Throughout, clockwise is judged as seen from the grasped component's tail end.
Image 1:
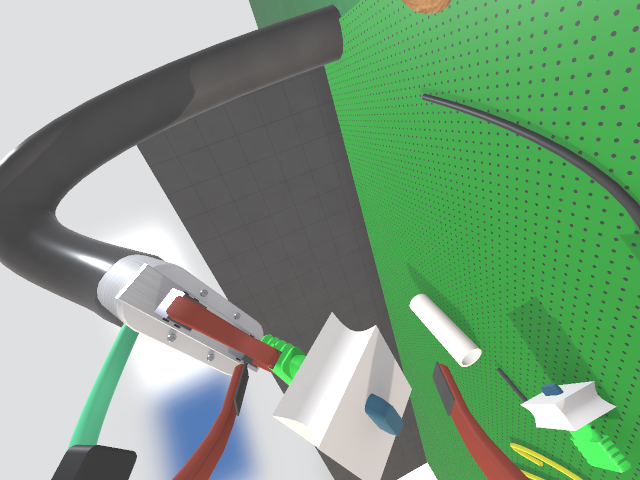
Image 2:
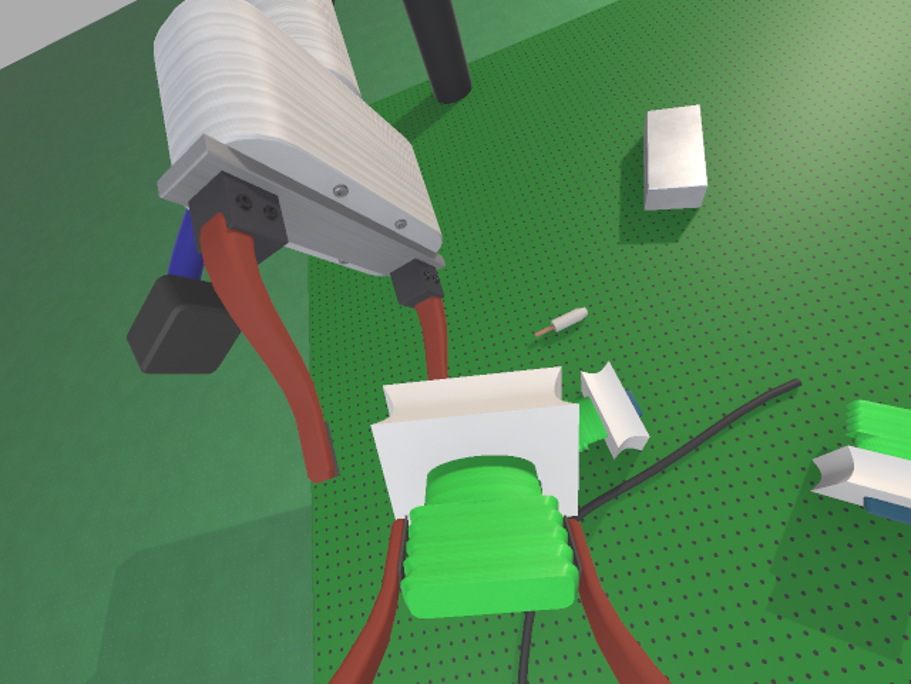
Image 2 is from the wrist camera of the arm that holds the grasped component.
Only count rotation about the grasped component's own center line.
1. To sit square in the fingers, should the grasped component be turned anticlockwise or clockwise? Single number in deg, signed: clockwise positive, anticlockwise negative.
7
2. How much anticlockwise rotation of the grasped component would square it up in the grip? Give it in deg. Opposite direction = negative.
-7
